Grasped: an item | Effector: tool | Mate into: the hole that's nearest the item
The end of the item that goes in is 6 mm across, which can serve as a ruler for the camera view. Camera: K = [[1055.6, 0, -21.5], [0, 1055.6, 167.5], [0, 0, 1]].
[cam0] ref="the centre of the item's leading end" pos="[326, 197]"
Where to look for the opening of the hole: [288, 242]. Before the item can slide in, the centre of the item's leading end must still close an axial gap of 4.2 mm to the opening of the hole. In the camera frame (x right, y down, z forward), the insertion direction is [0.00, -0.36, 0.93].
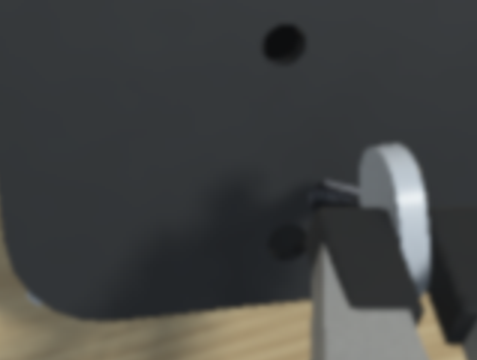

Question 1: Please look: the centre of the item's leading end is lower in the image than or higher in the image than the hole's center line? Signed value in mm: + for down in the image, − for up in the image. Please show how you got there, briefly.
Tip at [326, 197], hole at [288, 242]
Gap along the axis ≈ 4.2 mm
Pushed straight in, it lands at [319, 187]
Its miss has a component of 55.9 px up in the image
Scale that way ≈ 5.34 px/mm
Offset = 55.9 / 5.34 = 10.5 mm
=> -10.5
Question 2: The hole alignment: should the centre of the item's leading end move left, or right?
left
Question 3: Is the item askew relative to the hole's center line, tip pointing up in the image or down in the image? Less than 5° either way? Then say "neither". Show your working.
Tip at [326, 197]
30 mm back along its center line: [392, 223]
If it were straight, that would be at [392, 279]
The difference has a component of 53.2 px up in the image
At about 6.53 px/mm, that's 53.2 / 6.53 = 8.1 mm
Its tail end leans asin(8.1 / 30) = 16° that way, so its tip points down in the image
=> down
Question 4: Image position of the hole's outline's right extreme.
[308, 242]
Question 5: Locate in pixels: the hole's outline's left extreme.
[267, 242]
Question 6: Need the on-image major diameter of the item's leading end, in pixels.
35 px
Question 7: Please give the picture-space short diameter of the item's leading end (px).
34 px
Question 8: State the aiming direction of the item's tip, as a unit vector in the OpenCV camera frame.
[0.02, -0.09, 1.00]
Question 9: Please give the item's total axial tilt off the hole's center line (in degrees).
16°
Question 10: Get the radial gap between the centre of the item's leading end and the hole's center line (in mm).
11.3 mm
